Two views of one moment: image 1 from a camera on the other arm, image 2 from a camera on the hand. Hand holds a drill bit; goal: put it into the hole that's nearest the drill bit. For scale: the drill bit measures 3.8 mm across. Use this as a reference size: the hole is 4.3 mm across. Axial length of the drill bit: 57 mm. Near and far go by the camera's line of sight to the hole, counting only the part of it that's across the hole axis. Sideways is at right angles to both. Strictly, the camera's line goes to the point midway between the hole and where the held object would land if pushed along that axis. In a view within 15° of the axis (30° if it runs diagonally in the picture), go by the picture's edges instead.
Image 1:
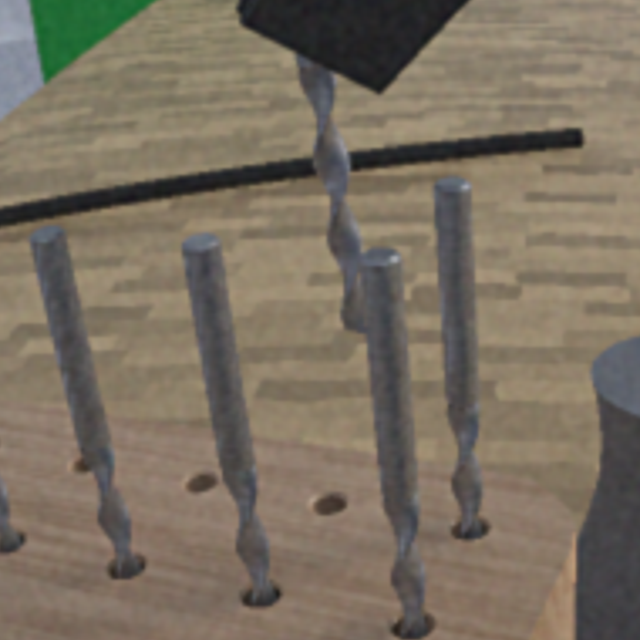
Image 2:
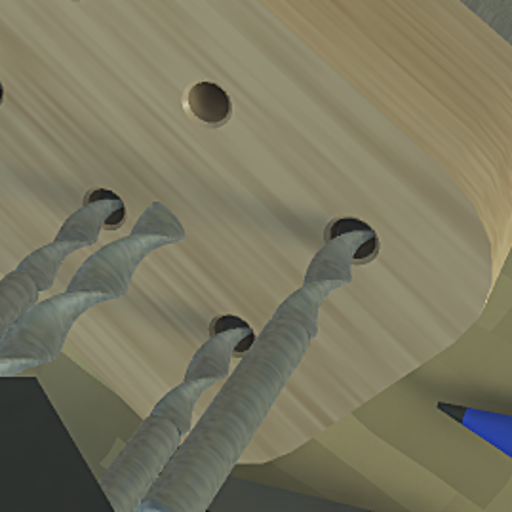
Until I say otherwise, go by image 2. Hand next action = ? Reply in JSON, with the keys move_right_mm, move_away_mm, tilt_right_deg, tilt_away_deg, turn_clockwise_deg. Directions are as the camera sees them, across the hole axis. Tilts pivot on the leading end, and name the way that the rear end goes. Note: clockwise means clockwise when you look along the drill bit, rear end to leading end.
{"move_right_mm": -4.7, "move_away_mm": 3.8, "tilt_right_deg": 3, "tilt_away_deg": -2, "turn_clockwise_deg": 0}
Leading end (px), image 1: [359, 329]
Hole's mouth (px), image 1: [328, 502]
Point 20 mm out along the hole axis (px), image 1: [310, 359]
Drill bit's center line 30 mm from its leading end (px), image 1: [317, 76]
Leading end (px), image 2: [168, 220]
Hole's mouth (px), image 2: [206, 104]
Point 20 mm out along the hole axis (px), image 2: [114, 192]
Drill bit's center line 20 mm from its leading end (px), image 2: [31, 342]
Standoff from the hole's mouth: 22 mm
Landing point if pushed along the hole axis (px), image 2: [268, 114]
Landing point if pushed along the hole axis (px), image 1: [375, 491]
